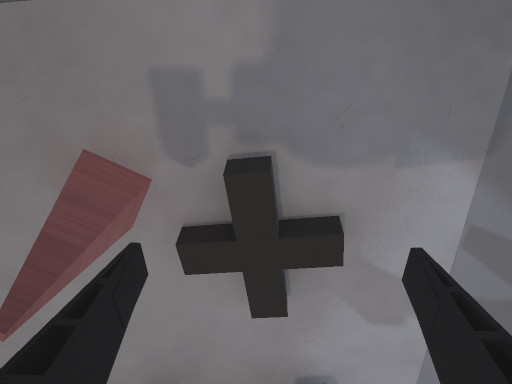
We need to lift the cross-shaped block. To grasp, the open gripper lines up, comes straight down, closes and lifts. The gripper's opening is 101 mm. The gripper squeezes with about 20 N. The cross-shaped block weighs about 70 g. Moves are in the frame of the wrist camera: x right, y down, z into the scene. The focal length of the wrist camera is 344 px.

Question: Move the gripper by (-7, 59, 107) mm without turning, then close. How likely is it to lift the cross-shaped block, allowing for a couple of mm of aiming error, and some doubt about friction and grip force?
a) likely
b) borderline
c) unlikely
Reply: b

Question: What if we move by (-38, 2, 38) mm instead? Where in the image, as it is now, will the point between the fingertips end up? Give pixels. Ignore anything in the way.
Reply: (192, 250)

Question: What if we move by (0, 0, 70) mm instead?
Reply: (267, 237)

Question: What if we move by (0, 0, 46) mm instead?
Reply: (268, 243)

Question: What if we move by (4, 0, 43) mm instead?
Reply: (277, 244)
